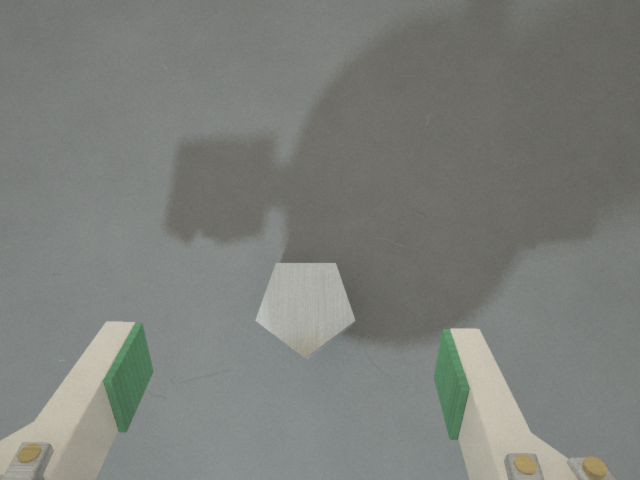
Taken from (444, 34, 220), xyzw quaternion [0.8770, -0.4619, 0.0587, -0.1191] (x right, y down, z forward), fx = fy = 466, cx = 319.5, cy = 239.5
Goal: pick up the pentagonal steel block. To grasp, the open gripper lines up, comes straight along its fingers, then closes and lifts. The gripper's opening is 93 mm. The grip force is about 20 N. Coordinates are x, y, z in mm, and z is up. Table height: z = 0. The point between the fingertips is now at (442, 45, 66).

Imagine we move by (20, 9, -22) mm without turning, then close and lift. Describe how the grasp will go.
The fingers miss it, and close on air.

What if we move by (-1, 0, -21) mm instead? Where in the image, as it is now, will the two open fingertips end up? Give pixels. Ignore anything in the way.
(168, 351) and (423, 356)

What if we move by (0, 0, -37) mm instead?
(182, 351) and (415, 356)
